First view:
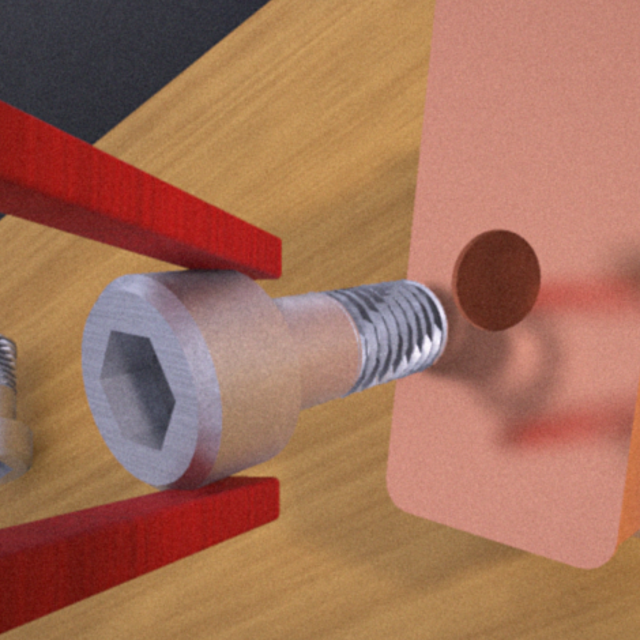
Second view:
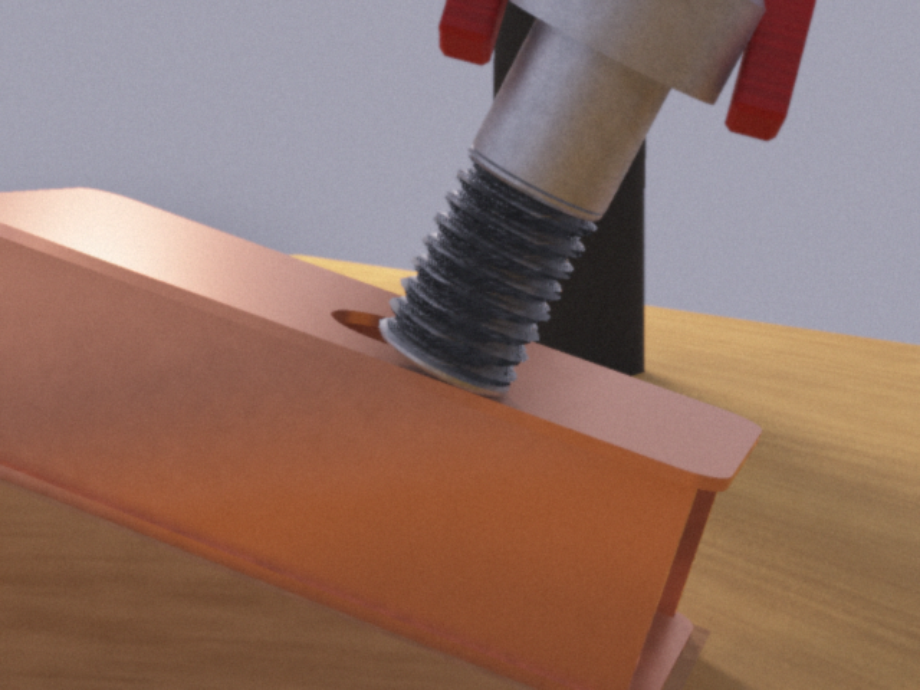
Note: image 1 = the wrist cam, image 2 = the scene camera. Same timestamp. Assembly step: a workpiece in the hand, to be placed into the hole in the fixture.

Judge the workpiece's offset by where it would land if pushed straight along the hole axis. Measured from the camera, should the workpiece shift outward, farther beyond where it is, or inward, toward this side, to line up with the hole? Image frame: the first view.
Inward
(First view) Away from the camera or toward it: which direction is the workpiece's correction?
Toward the camera.
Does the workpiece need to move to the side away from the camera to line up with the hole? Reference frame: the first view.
No
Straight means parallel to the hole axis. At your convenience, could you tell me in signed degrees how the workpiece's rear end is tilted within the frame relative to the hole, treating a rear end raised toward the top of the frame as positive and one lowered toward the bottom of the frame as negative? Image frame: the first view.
-10°
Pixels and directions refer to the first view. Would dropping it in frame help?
No
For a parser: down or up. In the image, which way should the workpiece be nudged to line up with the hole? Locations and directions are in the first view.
up
